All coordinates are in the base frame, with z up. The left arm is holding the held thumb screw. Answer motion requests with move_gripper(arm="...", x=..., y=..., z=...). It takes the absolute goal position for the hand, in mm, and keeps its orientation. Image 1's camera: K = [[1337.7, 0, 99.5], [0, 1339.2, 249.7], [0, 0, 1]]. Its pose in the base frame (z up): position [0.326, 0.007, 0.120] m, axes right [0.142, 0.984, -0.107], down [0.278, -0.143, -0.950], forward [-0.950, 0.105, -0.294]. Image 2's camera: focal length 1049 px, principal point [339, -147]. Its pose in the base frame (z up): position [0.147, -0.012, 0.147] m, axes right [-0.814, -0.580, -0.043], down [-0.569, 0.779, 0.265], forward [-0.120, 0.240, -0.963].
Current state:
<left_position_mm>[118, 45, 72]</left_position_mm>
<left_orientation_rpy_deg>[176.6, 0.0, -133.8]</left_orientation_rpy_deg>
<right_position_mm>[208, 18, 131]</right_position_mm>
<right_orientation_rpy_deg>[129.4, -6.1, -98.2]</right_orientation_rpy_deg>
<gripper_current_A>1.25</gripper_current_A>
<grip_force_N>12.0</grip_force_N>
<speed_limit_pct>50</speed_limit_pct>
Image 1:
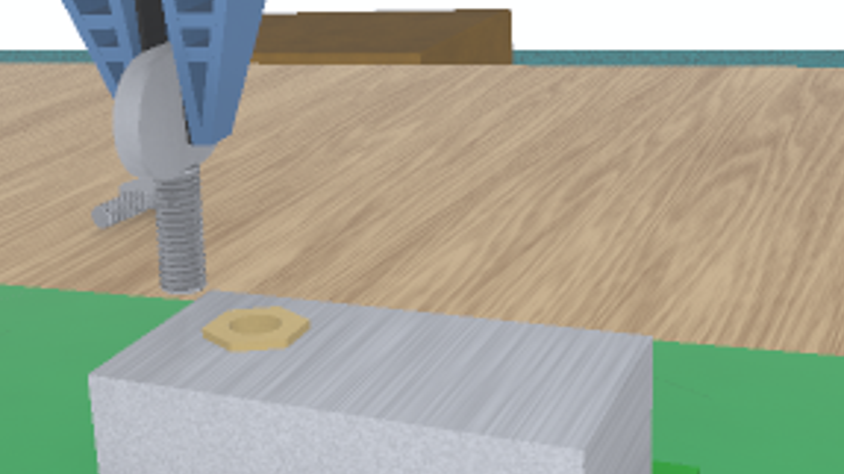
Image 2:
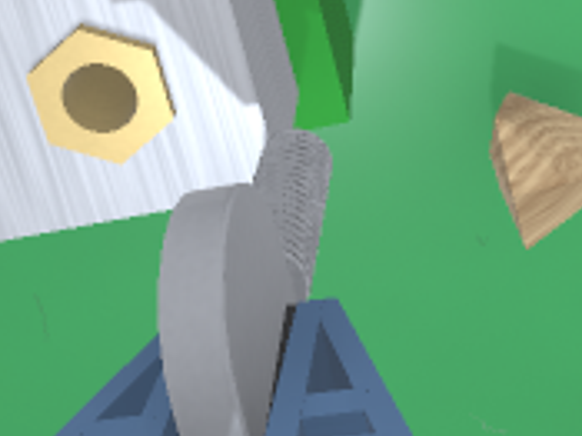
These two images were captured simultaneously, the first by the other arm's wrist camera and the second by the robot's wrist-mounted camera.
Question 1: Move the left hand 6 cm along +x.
move_gripper(arm="left", x=178, y=45, z=72)
